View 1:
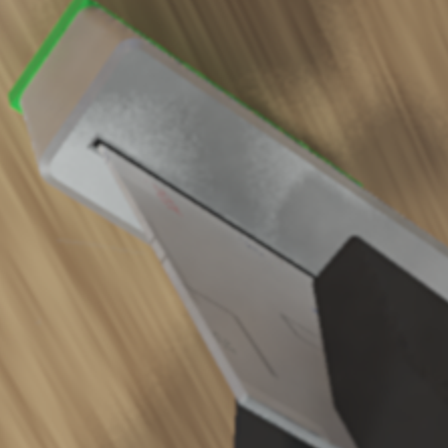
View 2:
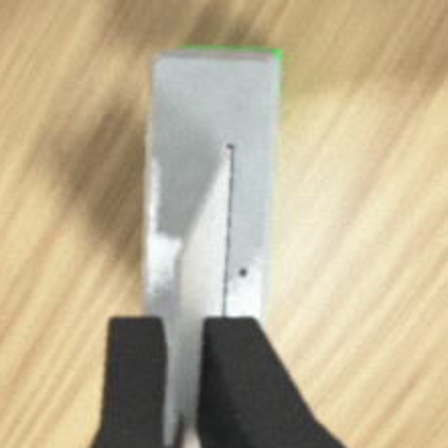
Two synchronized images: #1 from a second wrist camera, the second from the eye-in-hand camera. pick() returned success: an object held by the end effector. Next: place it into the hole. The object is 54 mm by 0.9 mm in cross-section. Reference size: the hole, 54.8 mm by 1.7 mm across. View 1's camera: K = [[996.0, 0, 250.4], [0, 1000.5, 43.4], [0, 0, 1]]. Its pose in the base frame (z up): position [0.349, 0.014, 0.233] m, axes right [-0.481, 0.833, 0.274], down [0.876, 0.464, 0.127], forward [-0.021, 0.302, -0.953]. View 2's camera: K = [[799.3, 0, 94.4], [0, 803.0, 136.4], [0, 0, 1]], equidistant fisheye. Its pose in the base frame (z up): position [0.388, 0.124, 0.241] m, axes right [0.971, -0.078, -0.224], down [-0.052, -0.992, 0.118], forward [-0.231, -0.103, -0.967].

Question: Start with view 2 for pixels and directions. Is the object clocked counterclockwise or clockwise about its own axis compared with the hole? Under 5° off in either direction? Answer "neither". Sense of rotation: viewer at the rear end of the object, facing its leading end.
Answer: neither
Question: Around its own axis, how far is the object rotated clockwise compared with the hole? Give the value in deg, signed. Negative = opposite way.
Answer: 0
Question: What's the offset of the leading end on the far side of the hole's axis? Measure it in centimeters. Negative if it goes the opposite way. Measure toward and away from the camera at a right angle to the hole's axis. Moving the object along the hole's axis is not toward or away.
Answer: 0.01
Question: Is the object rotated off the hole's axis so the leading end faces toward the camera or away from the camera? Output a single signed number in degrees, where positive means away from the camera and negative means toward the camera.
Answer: 0
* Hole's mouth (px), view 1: [228, 226]
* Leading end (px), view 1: [232, 230]
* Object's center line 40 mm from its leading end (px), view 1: [311, 325]
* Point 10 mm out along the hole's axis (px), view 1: [244, 245]
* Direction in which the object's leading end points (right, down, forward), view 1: [-0.27, -0.13, 0.95]
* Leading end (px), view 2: [222, 275]
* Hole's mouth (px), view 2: [223, 271]
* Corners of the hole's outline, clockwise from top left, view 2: [225, 148], [233, 148], [219, 384], [211, 383]
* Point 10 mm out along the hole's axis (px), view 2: [219, 285]
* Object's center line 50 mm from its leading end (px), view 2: [198, 366]
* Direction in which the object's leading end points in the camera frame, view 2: [0.22, -0.12, 0.97]
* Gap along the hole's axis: 0.26 cm
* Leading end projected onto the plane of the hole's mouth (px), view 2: [223, 271]
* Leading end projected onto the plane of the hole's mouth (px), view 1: [228, 226]
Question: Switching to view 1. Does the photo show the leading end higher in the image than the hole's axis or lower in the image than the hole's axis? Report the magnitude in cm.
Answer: Higher, 0.01 cm
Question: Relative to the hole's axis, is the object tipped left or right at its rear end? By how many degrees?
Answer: 0°
